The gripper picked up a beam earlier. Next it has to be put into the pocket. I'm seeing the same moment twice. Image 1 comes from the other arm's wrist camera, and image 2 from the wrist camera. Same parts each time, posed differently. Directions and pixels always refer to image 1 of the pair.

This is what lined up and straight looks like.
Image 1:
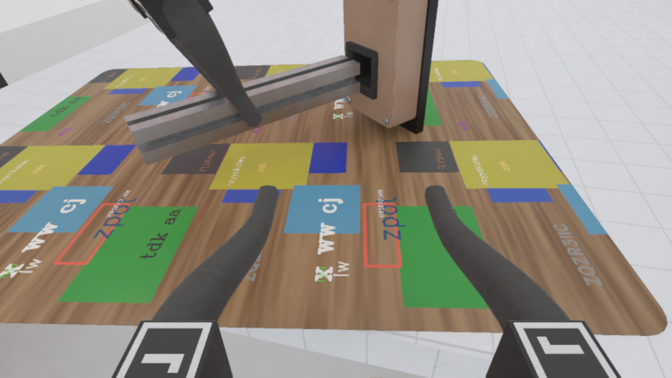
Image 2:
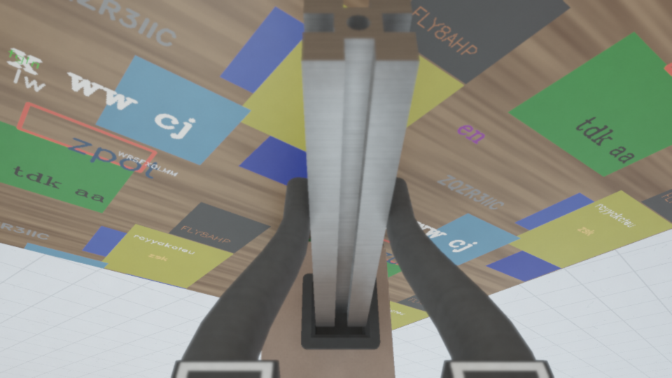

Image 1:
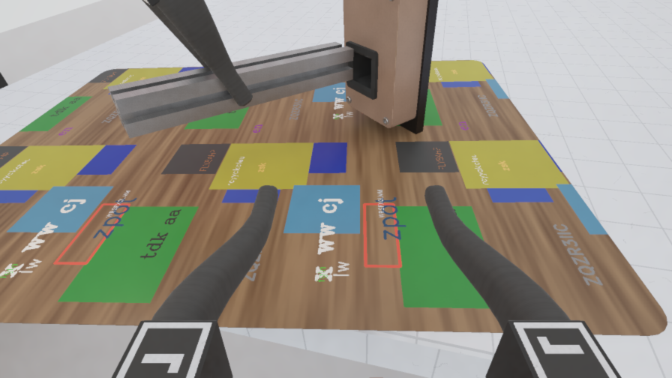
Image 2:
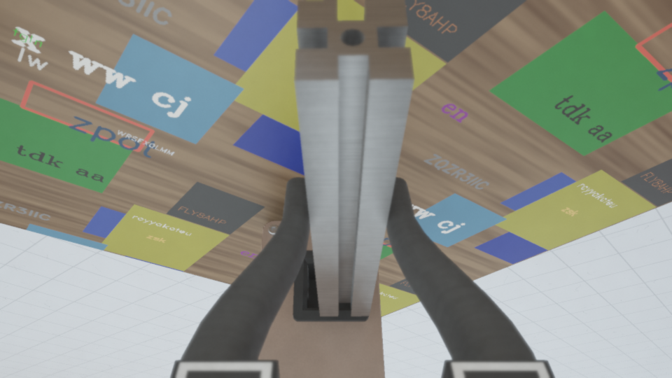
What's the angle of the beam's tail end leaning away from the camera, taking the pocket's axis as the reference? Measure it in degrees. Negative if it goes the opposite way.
-2
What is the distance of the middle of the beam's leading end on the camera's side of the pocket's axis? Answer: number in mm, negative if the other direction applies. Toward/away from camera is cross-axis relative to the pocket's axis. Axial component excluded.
-1.7
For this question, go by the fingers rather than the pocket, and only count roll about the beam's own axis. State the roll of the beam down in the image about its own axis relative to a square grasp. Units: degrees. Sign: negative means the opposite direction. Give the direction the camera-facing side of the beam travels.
0
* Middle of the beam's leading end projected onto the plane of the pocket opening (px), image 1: (355, 57)
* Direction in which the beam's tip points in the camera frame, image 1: [0.81, -0.35, 0.47]
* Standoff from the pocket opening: 9.2 mm

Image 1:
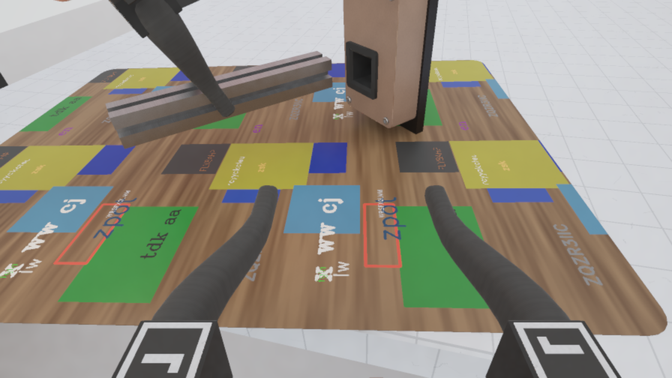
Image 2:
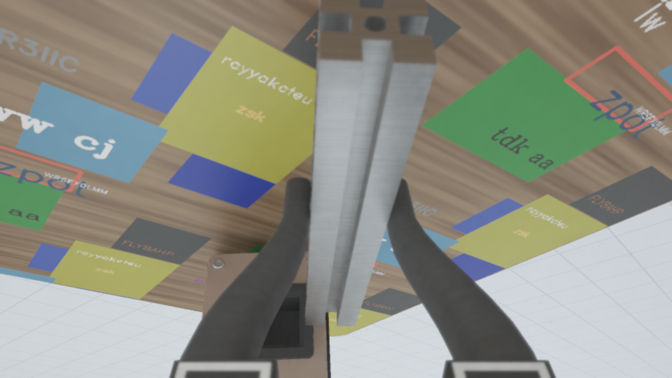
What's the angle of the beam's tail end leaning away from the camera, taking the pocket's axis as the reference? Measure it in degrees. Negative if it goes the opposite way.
3
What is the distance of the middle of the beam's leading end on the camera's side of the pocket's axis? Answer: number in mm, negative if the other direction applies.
-22.3
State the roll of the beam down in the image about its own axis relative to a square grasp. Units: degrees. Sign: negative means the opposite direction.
0
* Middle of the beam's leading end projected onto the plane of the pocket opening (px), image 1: (340, 64)
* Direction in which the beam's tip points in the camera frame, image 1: [0.85, -0.36, 0.38]
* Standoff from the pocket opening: 13.5 mm
